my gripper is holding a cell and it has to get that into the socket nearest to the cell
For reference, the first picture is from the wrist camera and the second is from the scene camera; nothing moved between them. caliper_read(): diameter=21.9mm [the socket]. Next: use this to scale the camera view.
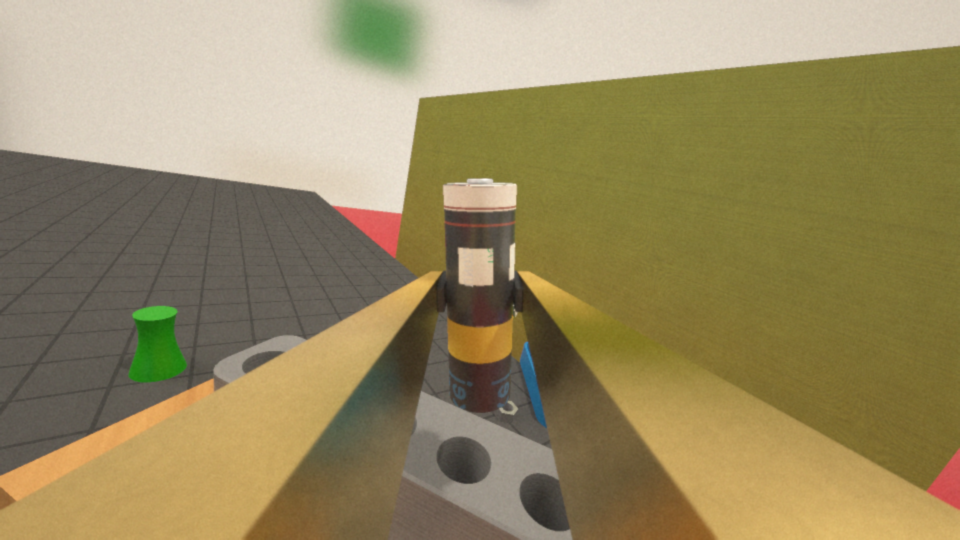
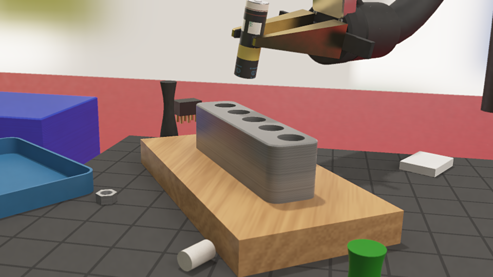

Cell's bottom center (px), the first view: [480, 393]
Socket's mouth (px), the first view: [464, 458]
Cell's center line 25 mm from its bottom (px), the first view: [480, 326]
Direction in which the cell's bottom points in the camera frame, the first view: [0.00, 0.96, 0.27]
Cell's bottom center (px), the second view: [244, 75]
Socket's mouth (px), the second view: [238, 111]
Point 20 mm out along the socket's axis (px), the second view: [239, 91]
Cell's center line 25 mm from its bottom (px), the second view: [249, 49]
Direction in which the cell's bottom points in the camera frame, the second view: [-0.17, 0.90, 0.40]
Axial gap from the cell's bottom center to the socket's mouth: 35 mm
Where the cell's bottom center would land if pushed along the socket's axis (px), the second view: [243, 111]
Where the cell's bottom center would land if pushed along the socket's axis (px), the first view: [460, 470]
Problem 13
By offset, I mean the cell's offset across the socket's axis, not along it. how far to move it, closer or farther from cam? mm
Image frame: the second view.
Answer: closer, 3 mm
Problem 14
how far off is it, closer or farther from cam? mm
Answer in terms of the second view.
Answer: farther, 3 mm
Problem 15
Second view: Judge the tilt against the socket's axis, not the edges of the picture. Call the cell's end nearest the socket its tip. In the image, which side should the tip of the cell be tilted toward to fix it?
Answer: Right
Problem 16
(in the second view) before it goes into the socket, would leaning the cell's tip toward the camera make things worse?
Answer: no
